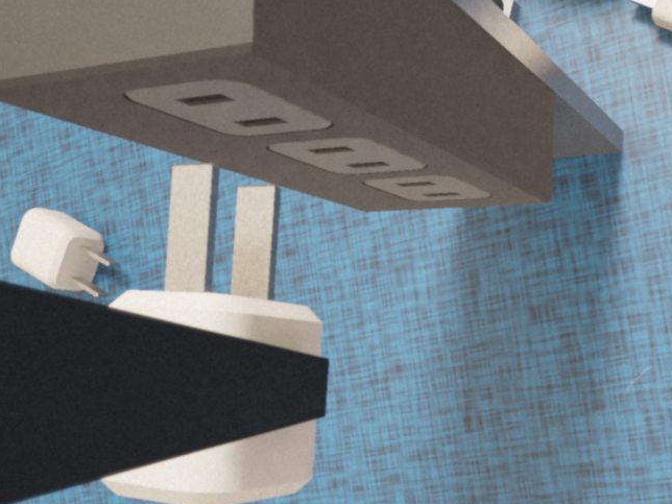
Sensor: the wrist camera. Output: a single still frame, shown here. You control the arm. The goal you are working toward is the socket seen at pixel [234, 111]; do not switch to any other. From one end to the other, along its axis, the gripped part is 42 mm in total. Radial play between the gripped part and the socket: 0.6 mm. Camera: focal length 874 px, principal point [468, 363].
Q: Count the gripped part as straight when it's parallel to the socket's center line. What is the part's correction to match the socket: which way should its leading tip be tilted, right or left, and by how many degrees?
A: Left, 2.6 degrees
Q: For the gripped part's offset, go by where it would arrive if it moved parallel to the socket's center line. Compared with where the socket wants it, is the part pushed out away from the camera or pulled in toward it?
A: Pulled in
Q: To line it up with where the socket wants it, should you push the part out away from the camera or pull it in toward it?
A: Push out
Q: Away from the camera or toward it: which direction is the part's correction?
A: Away from the camera.
